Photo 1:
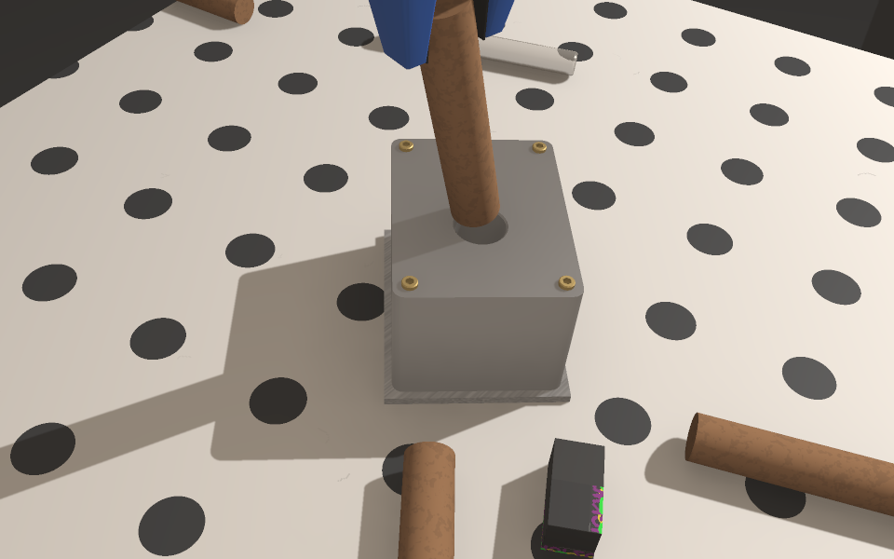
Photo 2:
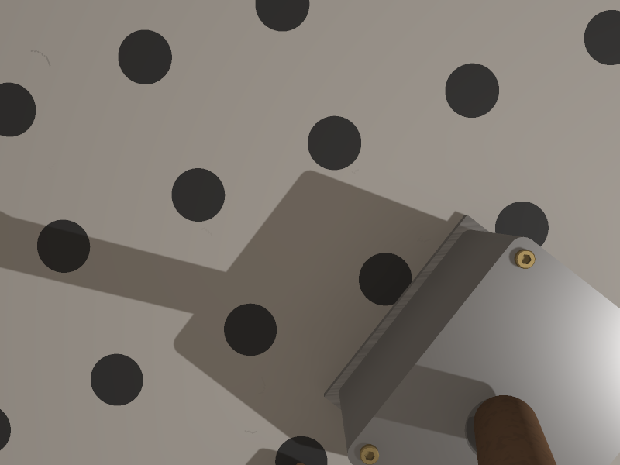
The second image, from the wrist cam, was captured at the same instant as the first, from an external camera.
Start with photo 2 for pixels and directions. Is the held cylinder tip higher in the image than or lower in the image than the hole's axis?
Higher
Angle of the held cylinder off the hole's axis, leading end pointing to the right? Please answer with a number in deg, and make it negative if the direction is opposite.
14
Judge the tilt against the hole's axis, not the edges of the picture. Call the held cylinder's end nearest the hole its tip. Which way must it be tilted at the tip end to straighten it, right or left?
left
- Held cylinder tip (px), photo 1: [475, 207]
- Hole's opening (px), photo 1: [480, 225]
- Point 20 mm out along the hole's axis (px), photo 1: [485, 179]
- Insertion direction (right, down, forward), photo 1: [-0.06, 0.69, 0.72]
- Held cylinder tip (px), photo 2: [505, 425]
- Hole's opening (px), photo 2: [498, 430]
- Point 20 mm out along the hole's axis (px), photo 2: [526, 463]
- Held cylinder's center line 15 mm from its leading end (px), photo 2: [512, 449]
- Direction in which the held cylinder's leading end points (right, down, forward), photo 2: [0.25, -0.05, 0.97]
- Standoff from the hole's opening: 5.5 mm
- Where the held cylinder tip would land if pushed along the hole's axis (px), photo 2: [498, 417]
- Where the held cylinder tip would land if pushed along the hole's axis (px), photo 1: [473, 219]
